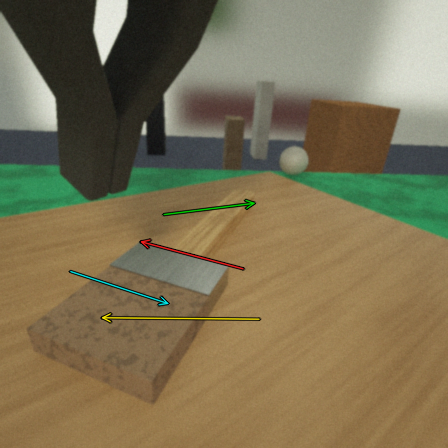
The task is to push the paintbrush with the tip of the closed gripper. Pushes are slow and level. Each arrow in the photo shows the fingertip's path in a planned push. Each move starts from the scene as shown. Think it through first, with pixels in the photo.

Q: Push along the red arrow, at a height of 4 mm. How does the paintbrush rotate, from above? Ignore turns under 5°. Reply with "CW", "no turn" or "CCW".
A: Center of mass: (182, 262)
Path: (243, 268) to (141, 241)
Looking along the push, its line passes 12 mm right of the center of mass.
Pushing on the right turns it counterclockwise.
Answer: CCW

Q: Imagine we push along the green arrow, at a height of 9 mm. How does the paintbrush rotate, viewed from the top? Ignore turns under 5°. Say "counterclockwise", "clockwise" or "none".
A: Center of mass: (182, 262)
Path: (163, 214) to (254, 203)
Looking along the push, its line passes 60 mm left of the center of mass.
Pushing on the left turns it clockwise.
Answer: clockwise

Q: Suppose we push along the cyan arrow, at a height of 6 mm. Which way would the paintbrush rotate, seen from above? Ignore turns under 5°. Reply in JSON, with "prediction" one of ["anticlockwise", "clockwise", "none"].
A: Center of mass: (182, 262)
Path: (70, 271) to (167, 303)
Looking along the push, its line passes 32 mm right of the center of mass.
Pushing on the right turns it counterclockwise.
Answer: {"prediction": "anticlockwise"}
